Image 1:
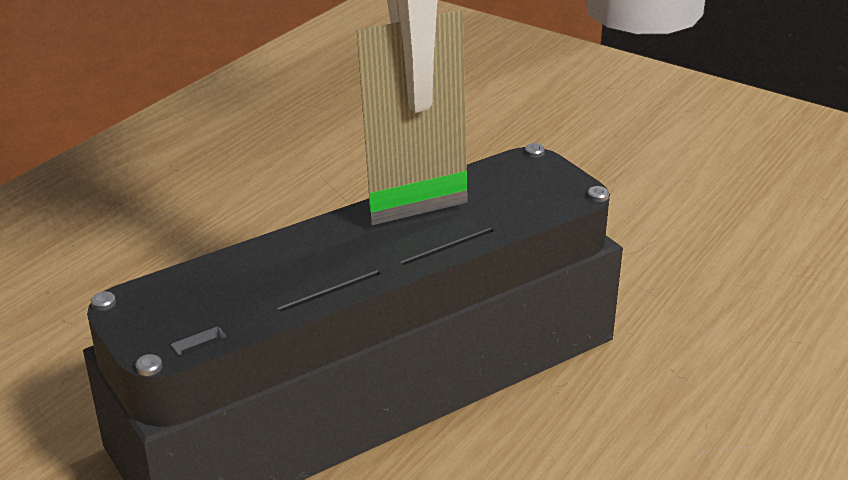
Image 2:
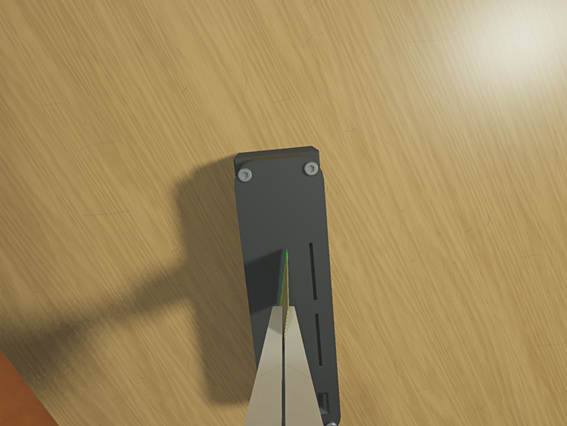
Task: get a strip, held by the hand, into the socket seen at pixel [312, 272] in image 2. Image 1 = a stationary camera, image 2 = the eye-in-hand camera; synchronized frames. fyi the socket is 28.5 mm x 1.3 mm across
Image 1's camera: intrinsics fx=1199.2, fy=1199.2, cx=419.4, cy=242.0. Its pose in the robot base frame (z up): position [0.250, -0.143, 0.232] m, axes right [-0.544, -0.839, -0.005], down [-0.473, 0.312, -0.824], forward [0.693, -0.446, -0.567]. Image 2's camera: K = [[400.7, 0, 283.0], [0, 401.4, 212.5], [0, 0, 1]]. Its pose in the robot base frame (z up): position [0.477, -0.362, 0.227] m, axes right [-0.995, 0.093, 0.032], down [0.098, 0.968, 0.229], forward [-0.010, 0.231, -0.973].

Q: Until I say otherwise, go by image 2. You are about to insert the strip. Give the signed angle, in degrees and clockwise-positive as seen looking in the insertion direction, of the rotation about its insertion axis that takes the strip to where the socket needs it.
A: -12°
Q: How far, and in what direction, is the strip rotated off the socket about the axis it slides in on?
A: 12 degrees clockwise
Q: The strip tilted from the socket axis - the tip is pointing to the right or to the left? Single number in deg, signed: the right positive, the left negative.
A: 2
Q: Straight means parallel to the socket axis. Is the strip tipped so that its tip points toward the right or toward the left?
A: Its tip points toward the right.
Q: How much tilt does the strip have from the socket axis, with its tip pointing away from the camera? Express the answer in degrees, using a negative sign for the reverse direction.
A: -1
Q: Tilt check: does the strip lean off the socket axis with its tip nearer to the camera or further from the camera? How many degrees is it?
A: Nearer, 1°
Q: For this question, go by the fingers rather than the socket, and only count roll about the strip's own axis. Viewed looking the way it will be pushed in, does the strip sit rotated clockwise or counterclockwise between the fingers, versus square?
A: clockwise
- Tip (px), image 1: (419, 213)
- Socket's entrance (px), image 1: (448, 245)
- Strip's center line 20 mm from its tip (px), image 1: (416, 148)
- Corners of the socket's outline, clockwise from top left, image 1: (401, 261), (490, 228), (493, 230), (404, 264)
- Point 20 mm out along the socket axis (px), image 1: (449, 181)
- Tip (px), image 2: (283, 277)
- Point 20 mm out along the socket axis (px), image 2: (317, 290)
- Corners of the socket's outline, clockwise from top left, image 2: (309, 243), (312, 243), (316, 300), (313, 300)
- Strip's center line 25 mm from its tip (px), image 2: (283, 302)
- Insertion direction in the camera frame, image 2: [-0.03, -0.23, 0.97]
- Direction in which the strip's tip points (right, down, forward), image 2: [0.00, -0.25, 0.97]
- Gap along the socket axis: 2.7 mm
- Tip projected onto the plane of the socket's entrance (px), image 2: (283, 275)
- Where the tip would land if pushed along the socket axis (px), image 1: (419, 221)
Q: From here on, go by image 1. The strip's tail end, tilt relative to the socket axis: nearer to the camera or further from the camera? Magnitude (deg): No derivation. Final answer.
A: Further, 1°
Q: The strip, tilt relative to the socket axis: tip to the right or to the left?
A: Right
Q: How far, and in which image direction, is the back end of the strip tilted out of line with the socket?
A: 2° to the left
